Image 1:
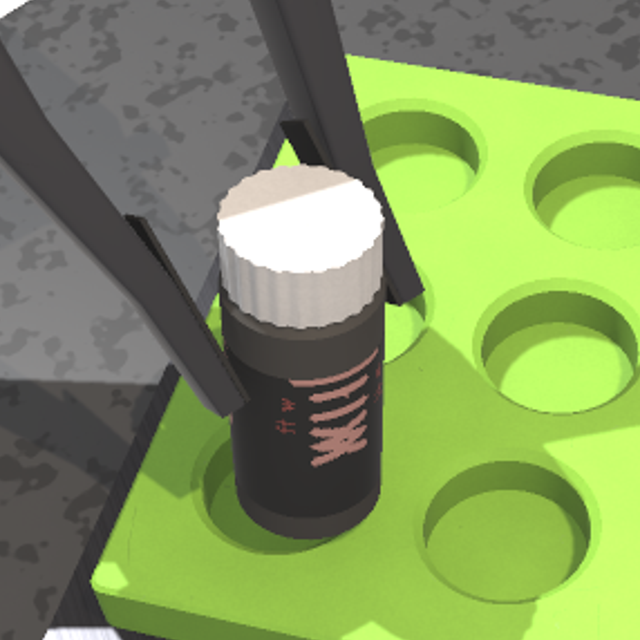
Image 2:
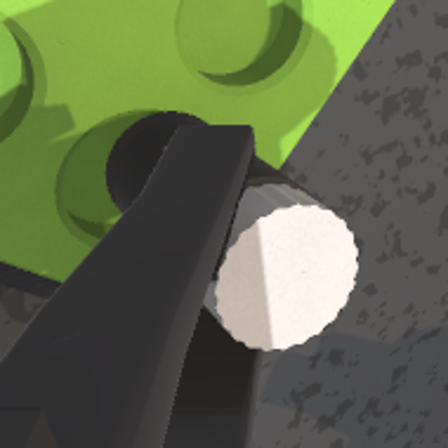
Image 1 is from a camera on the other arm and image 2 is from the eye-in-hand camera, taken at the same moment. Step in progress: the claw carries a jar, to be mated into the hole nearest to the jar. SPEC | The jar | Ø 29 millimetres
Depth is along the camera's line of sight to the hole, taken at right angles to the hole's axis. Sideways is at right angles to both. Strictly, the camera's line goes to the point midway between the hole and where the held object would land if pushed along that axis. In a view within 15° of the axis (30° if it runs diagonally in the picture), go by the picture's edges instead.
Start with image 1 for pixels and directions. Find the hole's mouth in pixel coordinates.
(282, 477)

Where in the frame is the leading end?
(308, 490)

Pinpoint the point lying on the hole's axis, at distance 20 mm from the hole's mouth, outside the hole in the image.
(270, 417)

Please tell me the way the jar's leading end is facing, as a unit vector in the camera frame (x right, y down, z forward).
[-0.04, 0.60, 0.80]

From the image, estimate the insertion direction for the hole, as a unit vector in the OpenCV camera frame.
[0.04, 0.51, 0.86]

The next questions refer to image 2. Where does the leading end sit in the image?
(165, 167)

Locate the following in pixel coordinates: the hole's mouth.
(137, 182)

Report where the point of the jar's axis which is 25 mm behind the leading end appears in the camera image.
(201, 199)

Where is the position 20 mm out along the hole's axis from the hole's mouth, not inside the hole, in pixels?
(169, 217)

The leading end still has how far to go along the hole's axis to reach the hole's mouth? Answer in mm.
1.8 mm

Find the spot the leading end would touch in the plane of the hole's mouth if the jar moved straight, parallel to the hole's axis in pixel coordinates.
(162, 164)

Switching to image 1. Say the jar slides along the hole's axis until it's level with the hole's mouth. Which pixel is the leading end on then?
(309, 495)

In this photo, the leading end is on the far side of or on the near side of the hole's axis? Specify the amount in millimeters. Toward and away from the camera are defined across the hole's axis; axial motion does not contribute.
5.6 mm to the near side

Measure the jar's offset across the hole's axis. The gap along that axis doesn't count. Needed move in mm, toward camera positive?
-5.6 mm

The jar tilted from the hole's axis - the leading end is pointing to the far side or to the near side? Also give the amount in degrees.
5° to the near side

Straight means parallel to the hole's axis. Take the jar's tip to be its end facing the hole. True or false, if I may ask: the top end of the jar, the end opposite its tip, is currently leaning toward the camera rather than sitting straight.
False

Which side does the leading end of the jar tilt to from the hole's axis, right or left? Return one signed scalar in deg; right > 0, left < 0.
-6

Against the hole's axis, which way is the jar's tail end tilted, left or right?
right
